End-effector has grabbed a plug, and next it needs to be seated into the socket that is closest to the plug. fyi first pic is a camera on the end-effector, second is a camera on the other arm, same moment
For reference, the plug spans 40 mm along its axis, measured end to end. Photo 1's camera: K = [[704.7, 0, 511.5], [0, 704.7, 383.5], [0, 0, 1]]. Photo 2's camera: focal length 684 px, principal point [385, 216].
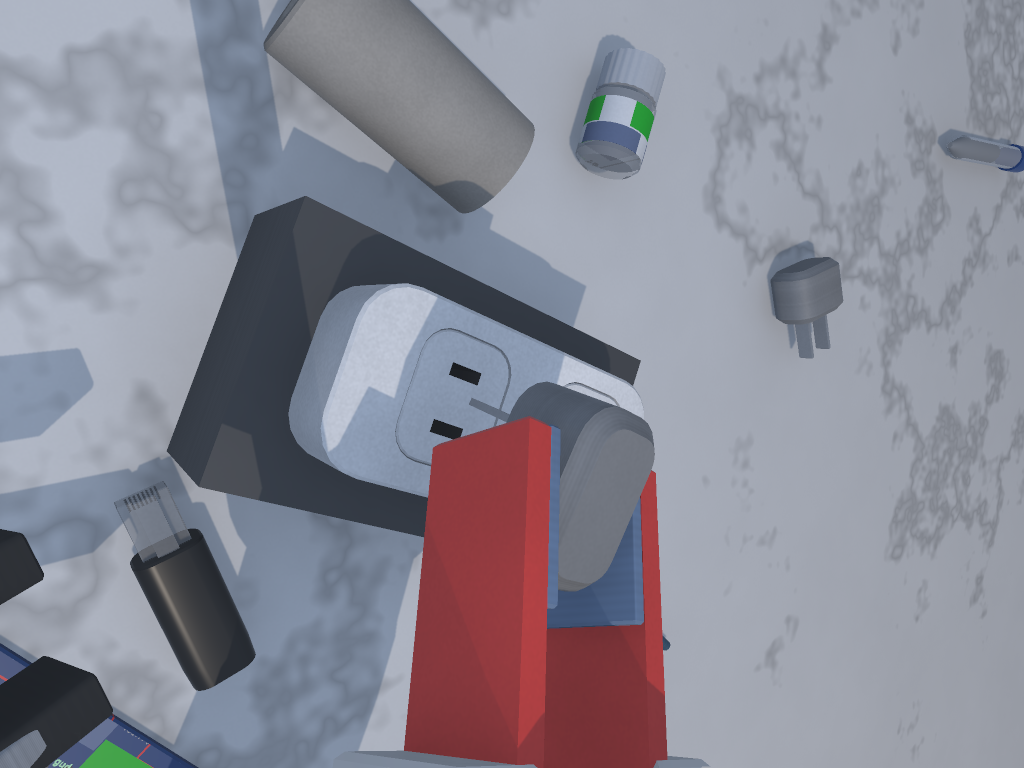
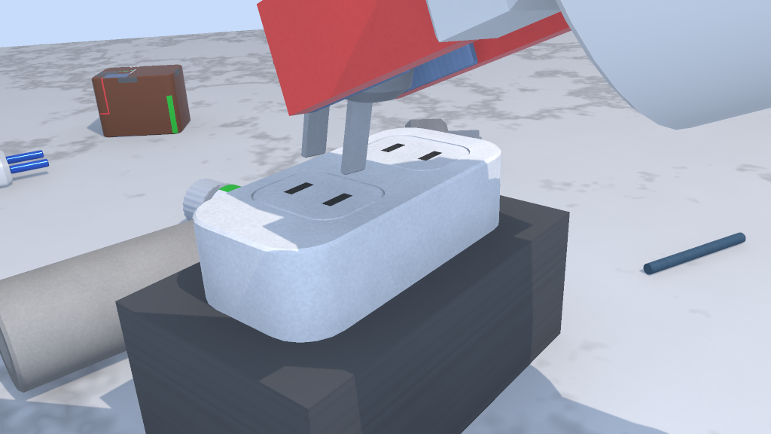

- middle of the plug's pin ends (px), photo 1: [467, 434]
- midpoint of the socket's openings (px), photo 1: [456, 402]
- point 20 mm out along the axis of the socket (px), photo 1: [507, 414]
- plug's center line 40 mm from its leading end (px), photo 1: [606, 507]
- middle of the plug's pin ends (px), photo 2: [332, 163]
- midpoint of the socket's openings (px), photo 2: [317, 193]
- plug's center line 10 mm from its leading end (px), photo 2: [336, 120]
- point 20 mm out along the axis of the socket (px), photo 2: [310, 111]
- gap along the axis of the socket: 9 mm
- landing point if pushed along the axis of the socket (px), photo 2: [335, 199]
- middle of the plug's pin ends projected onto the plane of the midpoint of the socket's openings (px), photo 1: [447, 427]
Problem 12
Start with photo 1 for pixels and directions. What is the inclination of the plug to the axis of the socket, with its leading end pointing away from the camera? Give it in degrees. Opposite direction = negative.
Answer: -6
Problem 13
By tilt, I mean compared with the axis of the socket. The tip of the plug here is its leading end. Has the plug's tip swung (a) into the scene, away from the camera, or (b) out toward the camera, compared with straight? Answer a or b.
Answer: b
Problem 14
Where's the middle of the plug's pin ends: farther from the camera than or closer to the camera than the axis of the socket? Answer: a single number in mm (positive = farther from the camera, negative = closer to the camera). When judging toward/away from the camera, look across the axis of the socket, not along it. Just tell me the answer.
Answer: 0
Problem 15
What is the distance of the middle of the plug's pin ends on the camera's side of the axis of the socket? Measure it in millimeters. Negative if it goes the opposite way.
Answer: 0
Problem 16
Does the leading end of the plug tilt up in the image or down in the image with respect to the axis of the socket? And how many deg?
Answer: up, 7°
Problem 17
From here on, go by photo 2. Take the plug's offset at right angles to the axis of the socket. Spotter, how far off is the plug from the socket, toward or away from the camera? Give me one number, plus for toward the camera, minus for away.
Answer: +4 mm
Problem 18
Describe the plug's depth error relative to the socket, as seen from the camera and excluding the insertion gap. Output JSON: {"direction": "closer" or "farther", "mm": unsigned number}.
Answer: {"direction": "closer", "mm": 4}
